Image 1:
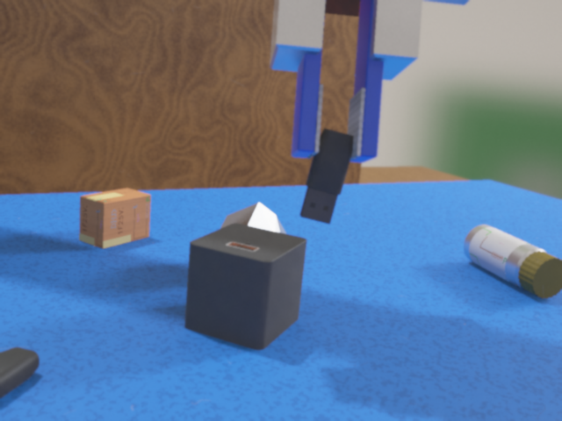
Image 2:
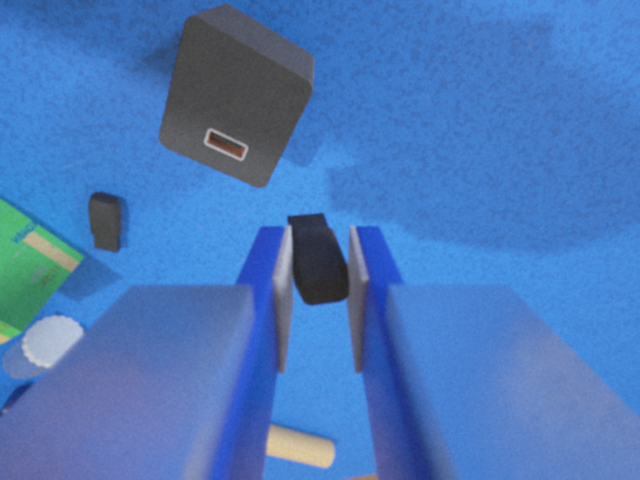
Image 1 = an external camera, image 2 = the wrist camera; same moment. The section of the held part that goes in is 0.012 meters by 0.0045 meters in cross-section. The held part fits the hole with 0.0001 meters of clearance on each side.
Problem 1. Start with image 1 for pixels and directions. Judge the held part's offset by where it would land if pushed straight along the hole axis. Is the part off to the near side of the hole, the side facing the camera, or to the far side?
near
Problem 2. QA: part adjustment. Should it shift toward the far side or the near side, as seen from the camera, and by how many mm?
Far side, 15.1 mm
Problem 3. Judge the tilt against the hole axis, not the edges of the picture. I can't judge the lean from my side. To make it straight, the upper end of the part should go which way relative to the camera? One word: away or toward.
toward
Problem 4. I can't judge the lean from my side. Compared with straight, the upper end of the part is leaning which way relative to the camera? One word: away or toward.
away
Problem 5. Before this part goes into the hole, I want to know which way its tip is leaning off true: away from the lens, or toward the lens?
Toward the lens
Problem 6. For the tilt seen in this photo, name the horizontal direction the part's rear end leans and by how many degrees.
Right, 9°
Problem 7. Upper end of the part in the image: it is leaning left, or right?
right
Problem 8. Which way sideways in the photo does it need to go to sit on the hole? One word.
left
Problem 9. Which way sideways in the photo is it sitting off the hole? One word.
right
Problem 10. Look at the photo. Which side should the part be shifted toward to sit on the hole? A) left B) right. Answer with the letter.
A
